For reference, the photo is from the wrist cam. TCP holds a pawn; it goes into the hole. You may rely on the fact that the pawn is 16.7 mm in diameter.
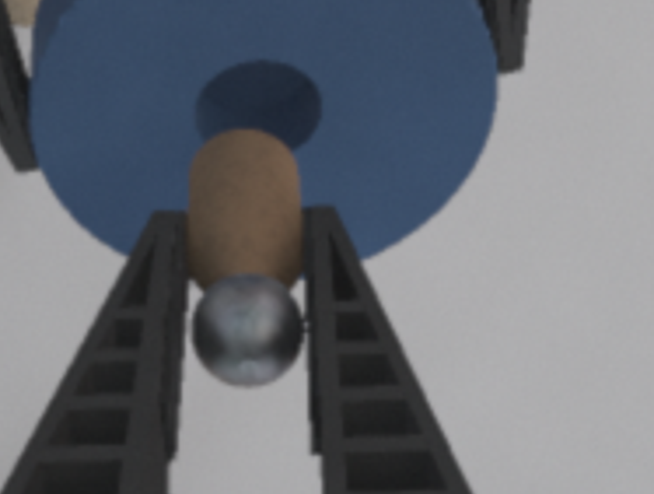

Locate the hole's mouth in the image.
(258, 112)
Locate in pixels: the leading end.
(243, 176)
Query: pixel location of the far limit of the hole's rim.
(265, 161)
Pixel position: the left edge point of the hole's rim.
(194, 122)
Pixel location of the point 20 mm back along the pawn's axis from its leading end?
(245, 249)
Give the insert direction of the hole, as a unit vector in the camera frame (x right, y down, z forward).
[-0.12, -0.74, 0.66]
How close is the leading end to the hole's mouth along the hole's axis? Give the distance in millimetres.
12 mm
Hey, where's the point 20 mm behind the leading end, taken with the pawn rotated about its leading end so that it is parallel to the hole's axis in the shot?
(256, 269)
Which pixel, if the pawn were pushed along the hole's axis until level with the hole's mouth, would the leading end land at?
(236, 126)
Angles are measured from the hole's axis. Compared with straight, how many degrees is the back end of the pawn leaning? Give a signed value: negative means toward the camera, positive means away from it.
-11°
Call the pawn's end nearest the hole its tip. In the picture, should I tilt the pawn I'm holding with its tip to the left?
Yes
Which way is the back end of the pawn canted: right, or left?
It's canted left.
